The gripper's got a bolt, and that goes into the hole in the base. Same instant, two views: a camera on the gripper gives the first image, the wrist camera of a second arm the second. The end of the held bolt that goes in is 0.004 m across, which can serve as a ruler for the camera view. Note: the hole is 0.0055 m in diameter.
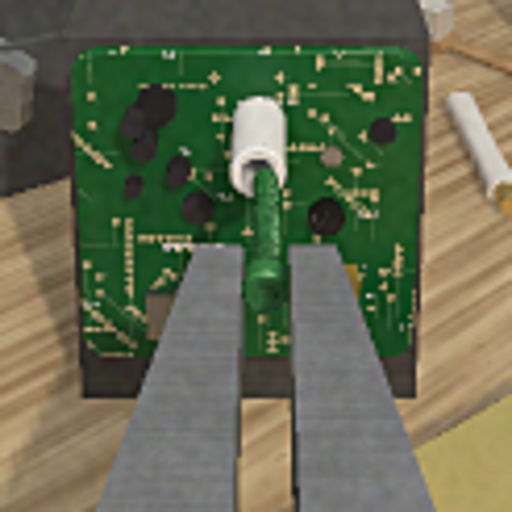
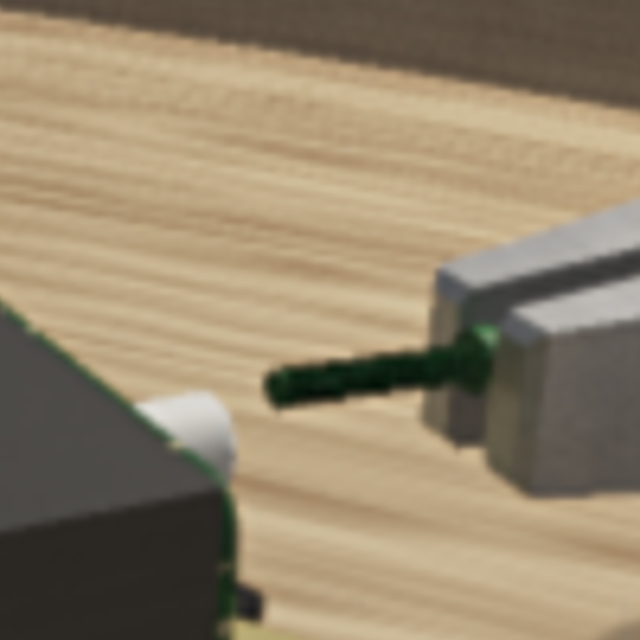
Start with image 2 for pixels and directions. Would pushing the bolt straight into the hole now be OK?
Not yet. Shift the bolt 3.5 mm toward the bottom of the picture. Then push it straight in.
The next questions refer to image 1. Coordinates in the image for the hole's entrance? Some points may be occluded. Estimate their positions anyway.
(258, 174)
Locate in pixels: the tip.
(265, 179)
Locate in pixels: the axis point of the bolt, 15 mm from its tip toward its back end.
(265, 245)
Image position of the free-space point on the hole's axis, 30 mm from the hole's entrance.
(256, 306)
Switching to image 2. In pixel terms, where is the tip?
(273, 389)
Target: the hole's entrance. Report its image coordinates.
(213, 441)
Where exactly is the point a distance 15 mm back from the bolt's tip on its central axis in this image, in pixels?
(414, 370)
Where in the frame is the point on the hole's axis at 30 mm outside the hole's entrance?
(494, 389)
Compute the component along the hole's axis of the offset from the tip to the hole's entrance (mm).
6.6
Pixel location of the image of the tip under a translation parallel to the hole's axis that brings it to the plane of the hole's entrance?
(208, 401)
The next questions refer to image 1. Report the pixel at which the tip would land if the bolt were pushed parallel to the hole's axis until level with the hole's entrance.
(265, 155)
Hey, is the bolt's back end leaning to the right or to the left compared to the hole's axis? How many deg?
0°
